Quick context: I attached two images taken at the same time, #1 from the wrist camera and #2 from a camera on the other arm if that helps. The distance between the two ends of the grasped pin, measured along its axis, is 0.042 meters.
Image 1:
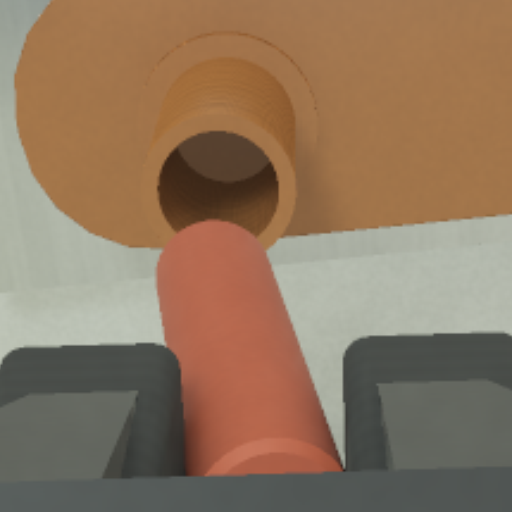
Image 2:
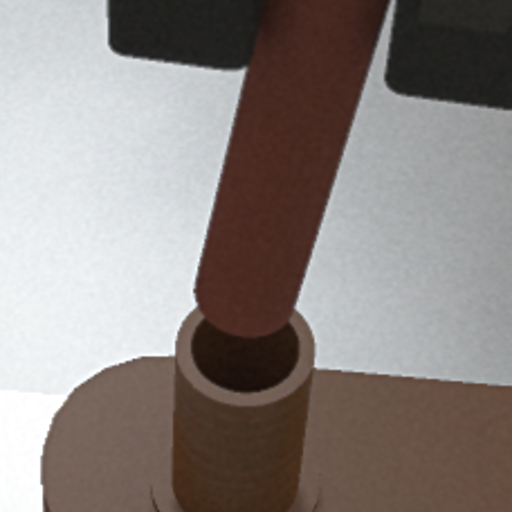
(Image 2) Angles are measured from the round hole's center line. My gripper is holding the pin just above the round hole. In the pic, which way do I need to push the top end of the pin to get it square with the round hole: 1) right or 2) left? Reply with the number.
2
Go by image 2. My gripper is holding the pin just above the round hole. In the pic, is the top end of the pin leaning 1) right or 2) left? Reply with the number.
1
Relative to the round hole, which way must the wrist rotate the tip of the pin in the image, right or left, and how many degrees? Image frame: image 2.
Right, 7 degrees
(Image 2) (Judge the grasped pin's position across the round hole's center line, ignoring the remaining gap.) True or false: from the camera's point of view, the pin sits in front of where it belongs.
True
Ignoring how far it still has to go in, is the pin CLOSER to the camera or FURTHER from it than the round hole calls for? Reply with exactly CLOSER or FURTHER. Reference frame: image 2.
CLOSER
